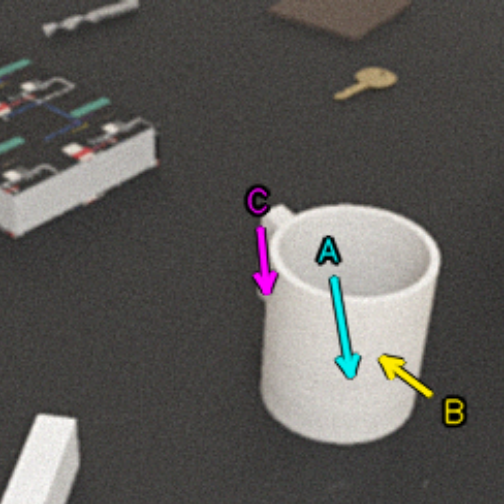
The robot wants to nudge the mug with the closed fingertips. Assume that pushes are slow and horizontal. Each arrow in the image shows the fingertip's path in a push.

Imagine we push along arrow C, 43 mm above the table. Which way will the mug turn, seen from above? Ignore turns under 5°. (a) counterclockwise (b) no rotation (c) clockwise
a
